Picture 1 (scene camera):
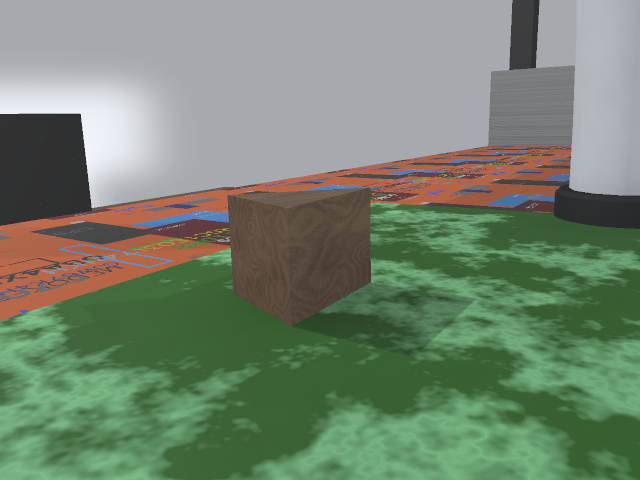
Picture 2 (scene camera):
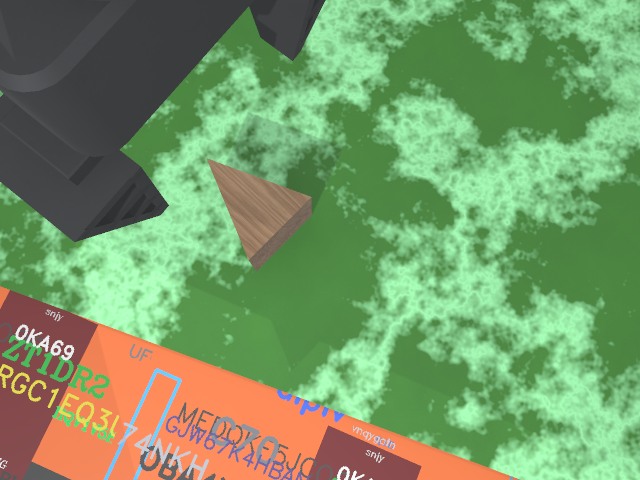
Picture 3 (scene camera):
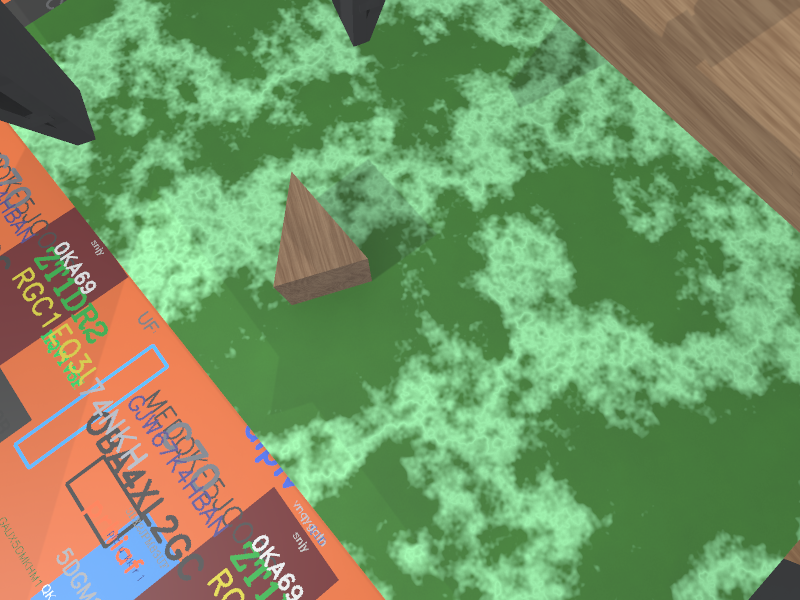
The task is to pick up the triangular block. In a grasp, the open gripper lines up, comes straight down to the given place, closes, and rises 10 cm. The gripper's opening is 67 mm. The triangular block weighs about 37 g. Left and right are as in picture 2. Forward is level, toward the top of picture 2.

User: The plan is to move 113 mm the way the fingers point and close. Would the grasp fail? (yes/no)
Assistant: yes
